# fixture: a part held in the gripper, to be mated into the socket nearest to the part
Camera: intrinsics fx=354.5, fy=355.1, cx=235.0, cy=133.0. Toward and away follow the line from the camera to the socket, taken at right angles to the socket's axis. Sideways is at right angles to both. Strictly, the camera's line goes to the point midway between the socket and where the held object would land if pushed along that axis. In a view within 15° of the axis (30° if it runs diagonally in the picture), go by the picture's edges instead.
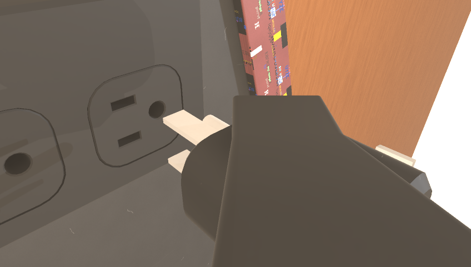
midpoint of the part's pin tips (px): (190, 129)
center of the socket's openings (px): (141, 116)
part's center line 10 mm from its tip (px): (213, 144)
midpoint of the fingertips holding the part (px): (272, 171)
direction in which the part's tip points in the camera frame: [-0.68, -0.40, 0.61]
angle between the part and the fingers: 43°
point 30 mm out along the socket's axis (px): (203, 157)
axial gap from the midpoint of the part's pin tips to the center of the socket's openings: 21.8 mm
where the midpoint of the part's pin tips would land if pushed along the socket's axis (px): (146, 102)

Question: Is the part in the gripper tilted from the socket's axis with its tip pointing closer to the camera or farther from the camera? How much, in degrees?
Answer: 1° farther
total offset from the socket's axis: 4.6 mm
